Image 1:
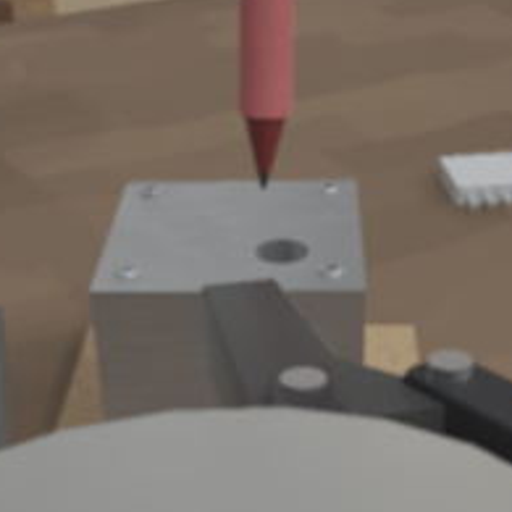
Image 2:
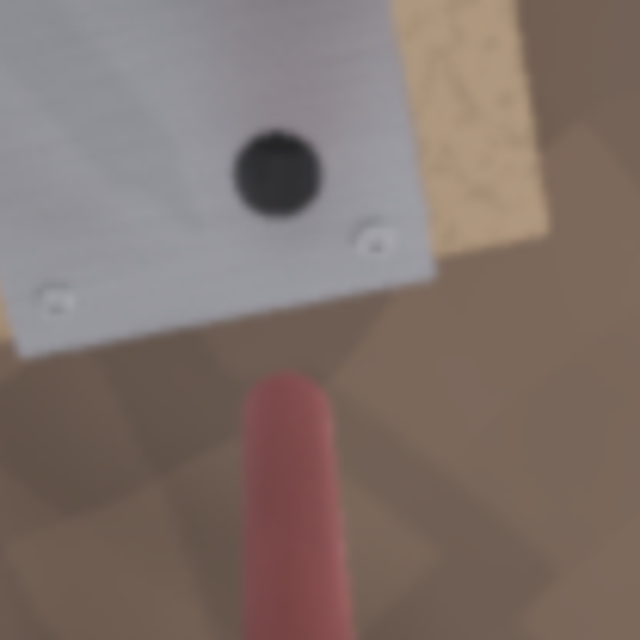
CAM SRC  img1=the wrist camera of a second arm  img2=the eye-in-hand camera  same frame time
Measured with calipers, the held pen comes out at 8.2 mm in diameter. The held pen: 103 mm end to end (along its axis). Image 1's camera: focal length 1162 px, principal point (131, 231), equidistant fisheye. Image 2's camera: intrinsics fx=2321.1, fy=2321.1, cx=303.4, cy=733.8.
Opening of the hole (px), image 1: (281, 251)
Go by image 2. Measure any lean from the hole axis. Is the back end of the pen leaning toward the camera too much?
Yes
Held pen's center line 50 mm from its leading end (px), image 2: (293, 559)
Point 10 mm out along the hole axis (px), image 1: (280, 198)
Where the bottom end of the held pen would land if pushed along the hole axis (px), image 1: (266, 290)
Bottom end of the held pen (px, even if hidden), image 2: (284, 377)
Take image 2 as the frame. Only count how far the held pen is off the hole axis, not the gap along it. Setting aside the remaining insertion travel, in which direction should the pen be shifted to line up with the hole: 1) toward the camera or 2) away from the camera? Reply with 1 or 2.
1
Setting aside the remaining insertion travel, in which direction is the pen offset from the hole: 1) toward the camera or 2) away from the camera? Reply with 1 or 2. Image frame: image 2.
2
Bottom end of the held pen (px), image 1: (263, 188)
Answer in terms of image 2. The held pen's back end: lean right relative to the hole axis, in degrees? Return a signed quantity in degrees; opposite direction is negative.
+1.0
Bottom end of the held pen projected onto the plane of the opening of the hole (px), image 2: (285, 306)
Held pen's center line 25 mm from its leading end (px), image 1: (266, 28)
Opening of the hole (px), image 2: (277, 175)
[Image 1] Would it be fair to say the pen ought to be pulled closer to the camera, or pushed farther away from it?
pushed
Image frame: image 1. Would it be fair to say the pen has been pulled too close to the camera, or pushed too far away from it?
pulled
